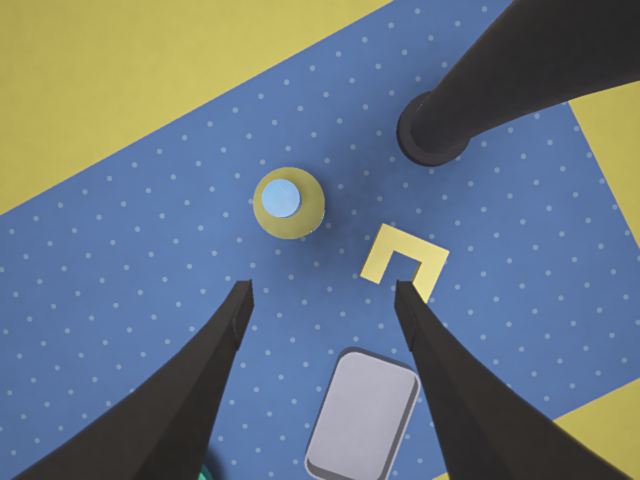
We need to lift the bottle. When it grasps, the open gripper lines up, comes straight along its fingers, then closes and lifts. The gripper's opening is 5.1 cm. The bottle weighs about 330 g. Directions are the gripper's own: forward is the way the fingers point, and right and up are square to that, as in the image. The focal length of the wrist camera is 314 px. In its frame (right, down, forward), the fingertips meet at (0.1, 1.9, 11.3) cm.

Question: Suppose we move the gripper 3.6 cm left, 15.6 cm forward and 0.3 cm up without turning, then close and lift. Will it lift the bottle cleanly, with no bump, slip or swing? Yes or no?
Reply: Yes

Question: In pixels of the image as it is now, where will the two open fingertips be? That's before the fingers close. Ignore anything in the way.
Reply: (248, 186) and (311, 186)
